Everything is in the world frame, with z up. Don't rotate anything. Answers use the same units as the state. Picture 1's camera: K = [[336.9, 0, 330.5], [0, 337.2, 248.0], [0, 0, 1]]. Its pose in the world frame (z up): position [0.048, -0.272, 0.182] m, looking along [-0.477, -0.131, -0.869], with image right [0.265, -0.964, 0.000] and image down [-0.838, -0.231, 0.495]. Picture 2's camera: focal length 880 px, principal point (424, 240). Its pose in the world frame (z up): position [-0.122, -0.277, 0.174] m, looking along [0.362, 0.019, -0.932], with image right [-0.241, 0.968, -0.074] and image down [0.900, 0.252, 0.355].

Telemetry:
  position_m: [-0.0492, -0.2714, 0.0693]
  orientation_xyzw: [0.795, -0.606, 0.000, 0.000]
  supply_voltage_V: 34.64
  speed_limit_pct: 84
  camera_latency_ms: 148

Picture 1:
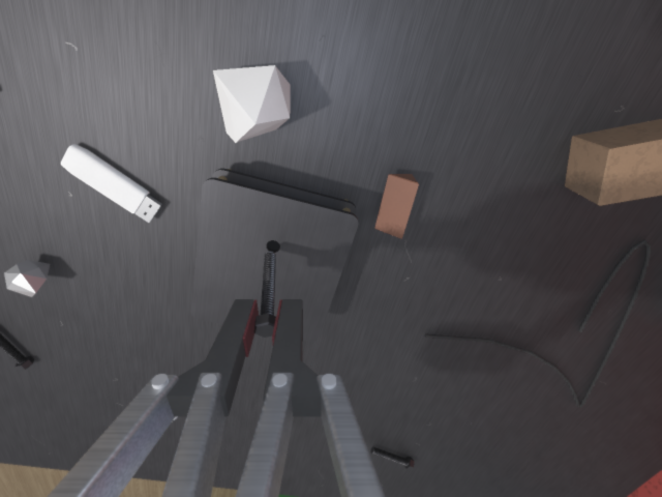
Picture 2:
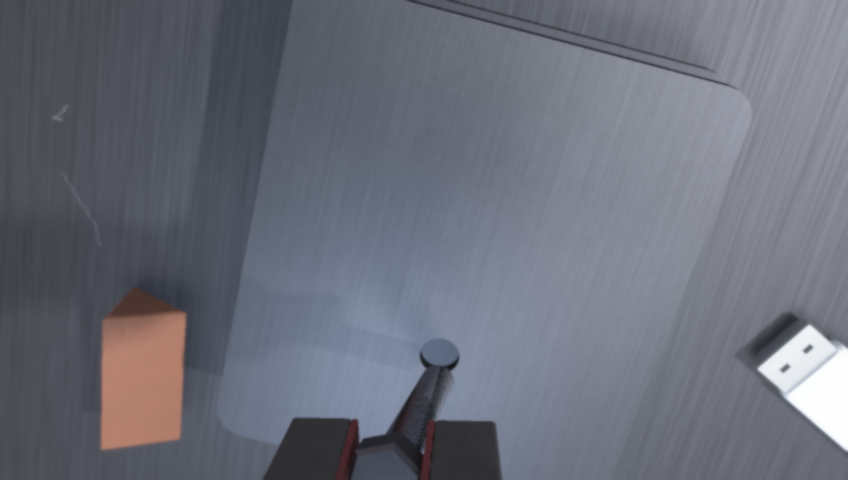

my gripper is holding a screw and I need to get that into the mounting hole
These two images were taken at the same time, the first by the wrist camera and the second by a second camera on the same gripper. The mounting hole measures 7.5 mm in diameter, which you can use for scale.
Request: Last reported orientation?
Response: [0.795, -0.606, 0.000, 0.000]
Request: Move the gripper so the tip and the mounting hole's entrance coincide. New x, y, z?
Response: [-0.0492, -0.2716, 0.0605]
